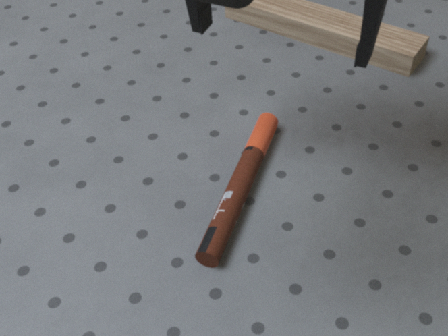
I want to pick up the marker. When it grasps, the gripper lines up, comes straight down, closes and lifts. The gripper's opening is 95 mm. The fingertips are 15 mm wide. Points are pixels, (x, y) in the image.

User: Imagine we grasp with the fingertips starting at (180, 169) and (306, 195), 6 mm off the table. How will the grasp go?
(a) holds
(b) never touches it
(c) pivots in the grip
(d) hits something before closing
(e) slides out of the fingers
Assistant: a
